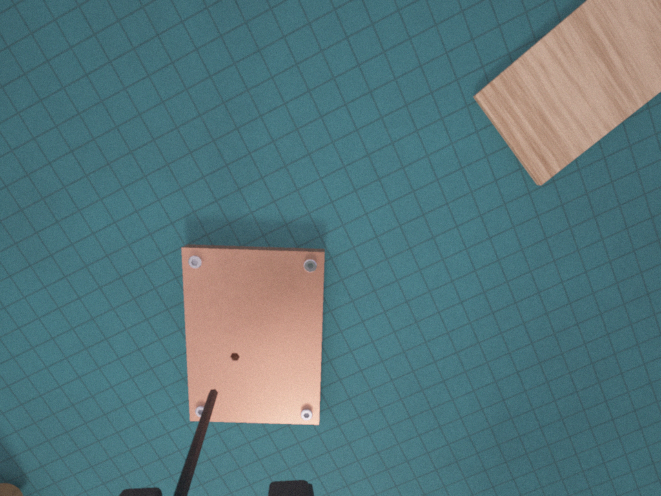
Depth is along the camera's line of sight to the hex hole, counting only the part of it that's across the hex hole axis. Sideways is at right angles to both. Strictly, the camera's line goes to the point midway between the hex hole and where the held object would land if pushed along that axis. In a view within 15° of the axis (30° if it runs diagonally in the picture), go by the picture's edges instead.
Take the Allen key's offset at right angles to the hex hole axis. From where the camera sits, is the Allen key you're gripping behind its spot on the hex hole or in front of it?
Behind
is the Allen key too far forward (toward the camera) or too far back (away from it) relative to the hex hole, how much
too far back, 2 mm
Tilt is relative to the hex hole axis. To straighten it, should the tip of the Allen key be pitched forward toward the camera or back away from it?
The tip should be pitched forward toward the camera.
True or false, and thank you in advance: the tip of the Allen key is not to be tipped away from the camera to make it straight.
True
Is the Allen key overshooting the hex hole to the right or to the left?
left
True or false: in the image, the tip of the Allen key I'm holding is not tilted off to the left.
False
